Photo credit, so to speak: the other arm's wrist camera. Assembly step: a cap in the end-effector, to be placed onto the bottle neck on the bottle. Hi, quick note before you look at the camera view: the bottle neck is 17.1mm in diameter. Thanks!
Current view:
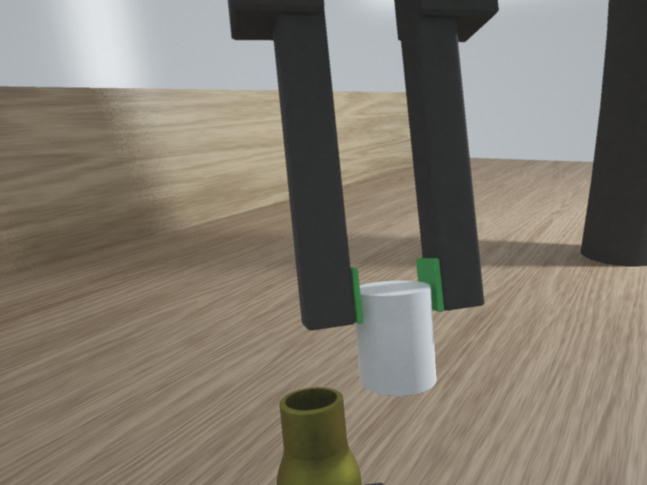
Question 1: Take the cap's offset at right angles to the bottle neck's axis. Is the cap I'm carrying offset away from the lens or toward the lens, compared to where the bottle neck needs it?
It's offset away from the lens.
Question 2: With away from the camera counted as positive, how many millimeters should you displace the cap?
-7.1 mm
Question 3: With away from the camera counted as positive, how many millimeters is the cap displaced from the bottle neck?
7.1 mm
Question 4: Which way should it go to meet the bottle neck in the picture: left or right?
Left
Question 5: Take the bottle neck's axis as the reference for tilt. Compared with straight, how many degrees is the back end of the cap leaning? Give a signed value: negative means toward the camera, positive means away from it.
-3°
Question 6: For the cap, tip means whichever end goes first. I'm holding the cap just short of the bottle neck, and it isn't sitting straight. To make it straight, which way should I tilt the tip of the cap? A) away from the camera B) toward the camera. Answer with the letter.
B
